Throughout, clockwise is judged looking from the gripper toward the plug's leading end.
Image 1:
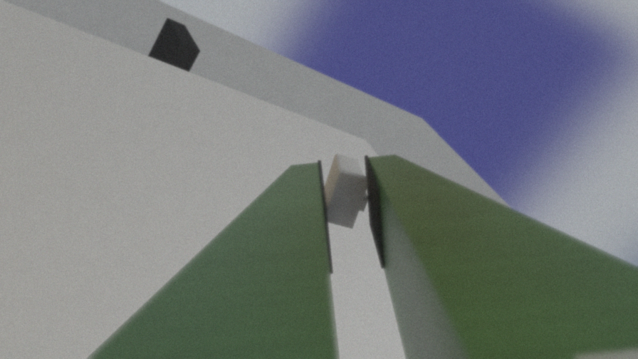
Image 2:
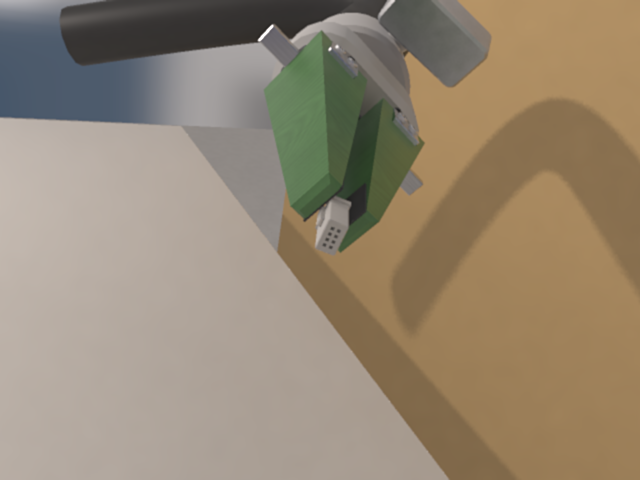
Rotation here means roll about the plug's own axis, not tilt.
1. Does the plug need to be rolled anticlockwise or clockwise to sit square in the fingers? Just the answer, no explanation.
anticlockwise
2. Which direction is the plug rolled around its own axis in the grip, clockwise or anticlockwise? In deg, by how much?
clockwise, 23°
